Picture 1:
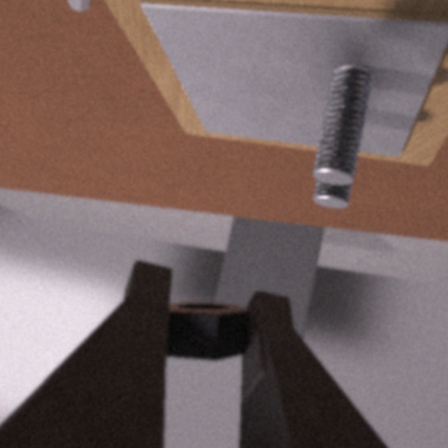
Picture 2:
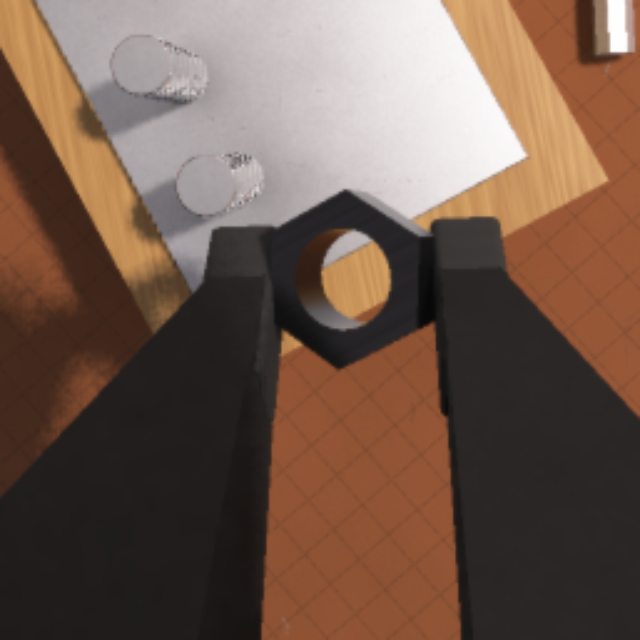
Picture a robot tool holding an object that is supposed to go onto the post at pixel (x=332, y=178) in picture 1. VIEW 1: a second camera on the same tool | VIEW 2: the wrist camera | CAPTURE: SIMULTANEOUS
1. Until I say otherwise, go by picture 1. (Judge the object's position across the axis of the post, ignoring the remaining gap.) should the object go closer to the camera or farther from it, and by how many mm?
farther from the camera, 17.4 mm
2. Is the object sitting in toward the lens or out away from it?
in
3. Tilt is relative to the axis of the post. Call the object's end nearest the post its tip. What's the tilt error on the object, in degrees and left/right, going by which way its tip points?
10.5° left
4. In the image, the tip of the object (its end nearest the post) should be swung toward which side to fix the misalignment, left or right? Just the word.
right
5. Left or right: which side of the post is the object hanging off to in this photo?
left
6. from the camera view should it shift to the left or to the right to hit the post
to the right
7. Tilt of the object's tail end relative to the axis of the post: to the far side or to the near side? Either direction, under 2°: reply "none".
Far side
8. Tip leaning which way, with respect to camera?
Toward the camera.
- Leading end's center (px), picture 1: [202, 306]
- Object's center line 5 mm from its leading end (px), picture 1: [202, 332]
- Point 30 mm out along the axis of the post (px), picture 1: [308, 304]
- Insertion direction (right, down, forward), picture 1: [0.22, -0.96, 0.17]
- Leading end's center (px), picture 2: [365, 275]
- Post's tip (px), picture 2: [205, 185]
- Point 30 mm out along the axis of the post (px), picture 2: [150, 197]
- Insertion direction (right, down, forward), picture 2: [0.07, 0.00, 1.00]
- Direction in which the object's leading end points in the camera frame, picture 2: [0.30, 0.10, 0.95]
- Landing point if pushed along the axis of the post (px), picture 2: [376, 240]
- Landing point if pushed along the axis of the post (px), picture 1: [241, 134]
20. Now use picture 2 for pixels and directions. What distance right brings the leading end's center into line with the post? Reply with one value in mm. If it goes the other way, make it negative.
-26.3
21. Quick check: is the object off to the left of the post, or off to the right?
It's off to the right.
